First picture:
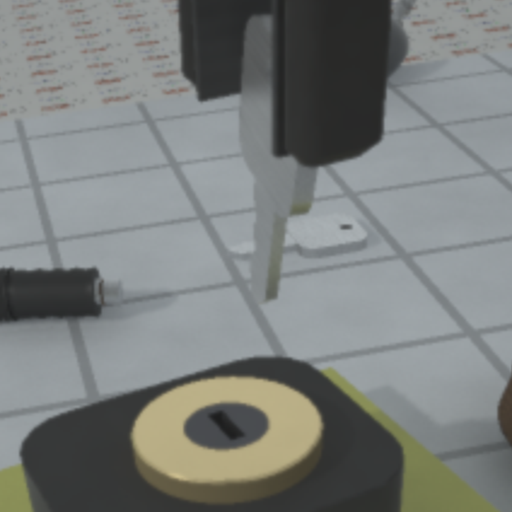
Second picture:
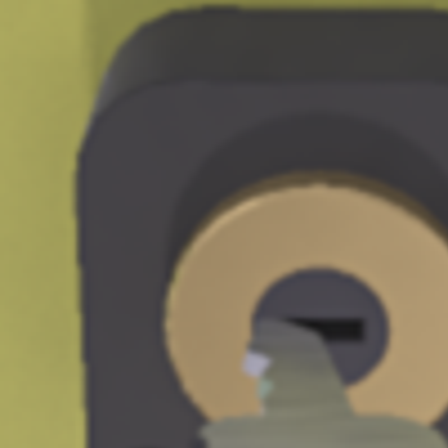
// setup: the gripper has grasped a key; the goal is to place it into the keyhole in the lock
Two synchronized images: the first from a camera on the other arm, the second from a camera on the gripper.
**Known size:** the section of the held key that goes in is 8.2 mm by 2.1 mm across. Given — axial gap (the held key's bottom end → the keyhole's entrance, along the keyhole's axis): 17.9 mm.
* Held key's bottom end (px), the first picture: [259, 298]
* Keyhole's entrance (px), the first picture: [226, 425]
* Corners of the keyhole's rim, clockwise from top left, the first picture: [207, 415], [222, 410], [246, 436], [230, 441]
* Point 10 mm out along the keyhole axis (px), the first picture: [222, 371]
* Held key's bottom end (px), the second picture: [267, 330]
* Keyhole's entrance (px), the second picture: [320, 330]
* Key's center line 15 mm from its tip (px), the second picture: [299, 407]
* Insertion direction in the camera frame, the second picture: [0.07, -0.35, 0.93]
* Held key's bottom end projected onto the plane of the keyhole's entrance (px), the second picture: [276, 247]
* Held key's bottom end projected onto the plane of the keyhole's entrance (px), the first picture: [263, 397]
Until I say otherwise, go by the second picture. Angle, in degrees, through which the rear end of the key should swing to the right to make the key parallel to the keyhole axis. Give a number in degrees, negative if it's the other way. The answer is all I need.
-14
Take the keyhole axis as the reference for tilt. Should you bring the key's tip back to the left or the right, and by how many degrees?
The right, 14°
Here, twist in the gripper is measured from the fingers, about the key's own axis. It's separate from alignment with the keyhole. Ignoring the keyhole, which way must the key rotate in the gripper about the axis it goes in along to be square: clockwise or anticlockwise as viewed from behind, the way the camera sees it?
anticlockwise
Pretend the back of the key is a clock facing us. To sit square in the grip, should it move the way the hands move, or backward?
It should move backward, 6°.
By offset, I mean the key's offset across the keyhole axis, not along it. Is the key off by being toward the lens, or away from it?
Toward the lens, 9 mm.
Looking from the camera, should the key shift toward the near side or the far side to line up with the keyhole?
Far side
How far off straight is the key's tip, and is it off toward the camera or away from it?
2°, away from the camera
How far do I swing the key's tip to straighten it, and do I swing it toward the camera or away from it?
2°, toward the camera
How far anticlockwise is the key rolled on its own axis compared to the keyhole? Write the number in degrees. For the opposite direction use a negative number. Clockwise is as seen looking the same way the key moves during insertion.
-6
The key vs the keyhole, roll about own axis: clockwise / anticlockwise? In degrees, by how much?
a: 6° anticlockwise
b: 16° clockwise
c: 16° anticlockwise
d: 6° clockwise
d
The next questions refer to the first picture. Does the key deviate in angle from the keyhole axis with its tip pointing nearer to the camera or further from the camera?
Further
